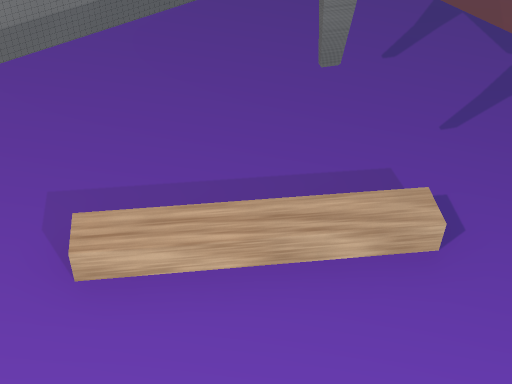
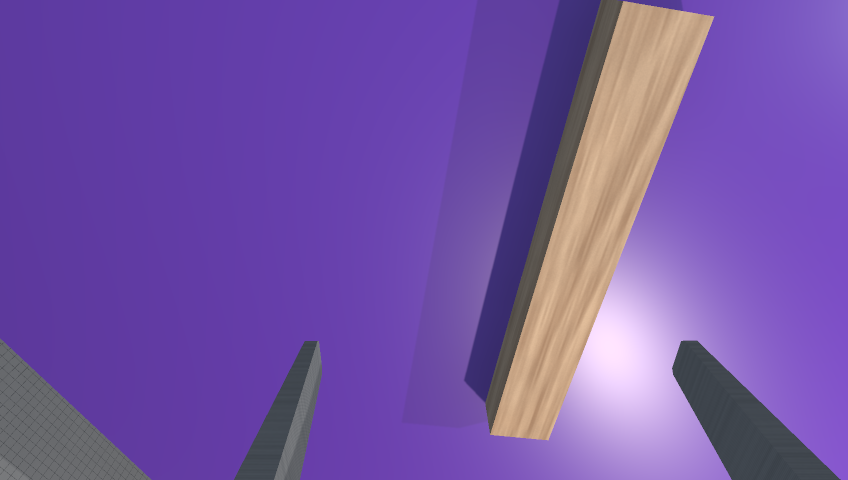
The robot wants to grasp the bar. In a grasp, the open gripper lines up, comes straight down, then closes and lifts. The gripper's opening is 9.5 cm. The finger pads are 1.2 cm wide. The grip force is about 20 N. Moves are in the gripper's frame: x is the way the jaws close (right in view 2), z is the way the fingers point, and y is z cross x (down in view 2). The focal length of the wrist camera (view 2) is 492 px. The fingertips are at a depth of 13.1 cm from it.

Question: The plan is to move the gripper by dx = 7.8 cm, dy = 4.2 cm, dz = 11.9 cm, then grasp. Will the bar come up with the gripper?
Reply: Yes.

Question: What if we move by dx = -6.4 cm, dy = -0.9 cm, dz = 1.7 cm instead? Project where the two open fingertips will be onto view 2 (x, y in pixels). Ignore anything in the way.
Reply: [103, 291] and [437, 291]

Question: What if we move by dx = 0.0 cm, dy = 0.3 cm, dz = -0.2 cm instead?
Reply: [320, 369] and [677, 368]
